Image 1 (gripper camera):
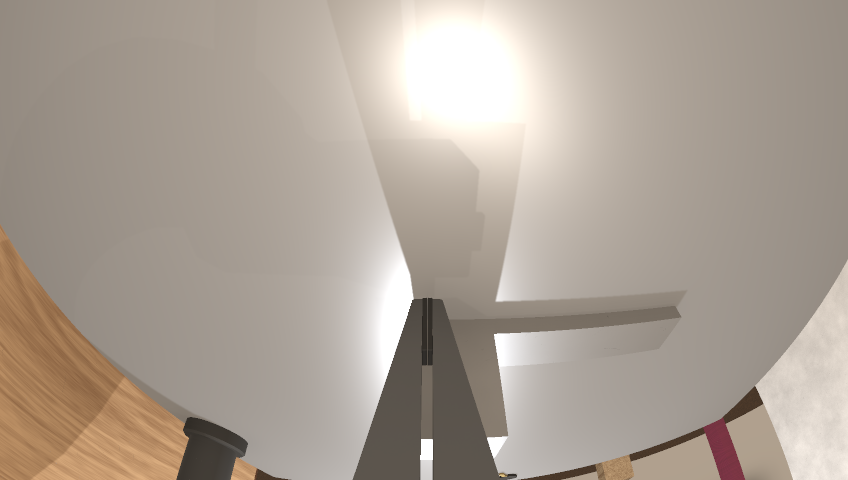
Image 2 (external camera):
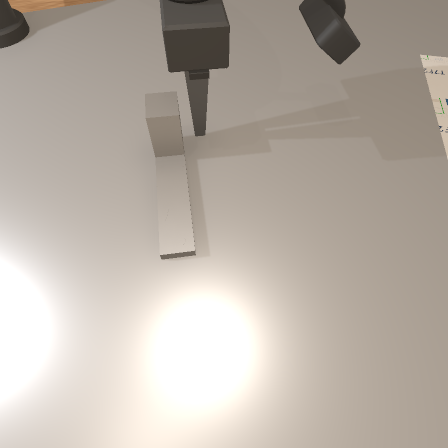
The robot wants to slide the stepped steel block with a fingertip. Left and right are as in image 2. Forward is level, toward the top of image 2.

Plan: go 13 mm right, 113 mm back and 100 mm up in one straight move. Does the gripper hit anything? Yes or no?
No
